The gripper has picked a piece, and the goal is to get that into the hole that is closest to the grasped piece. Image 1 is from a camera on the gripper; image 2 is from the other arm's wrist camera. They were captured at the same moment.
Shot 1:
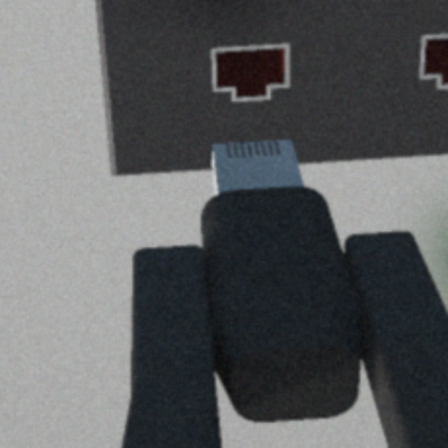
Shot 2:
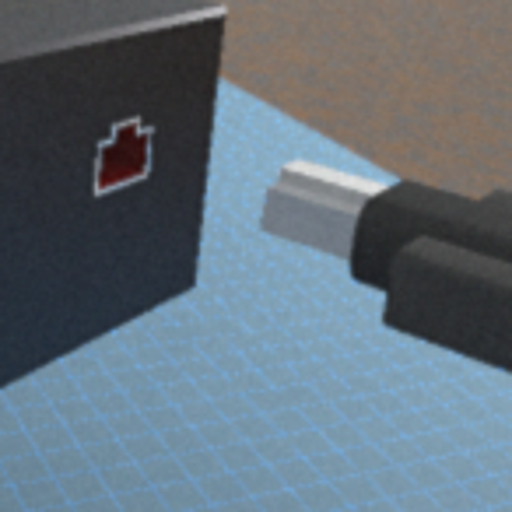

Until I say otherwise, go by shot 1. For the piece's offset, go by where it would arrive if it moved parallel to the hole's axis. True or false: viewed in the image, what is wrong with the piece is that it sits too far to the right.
False
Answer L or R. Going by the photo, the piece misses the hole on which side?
L
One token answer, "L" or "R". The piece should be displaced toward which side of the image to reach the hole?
R
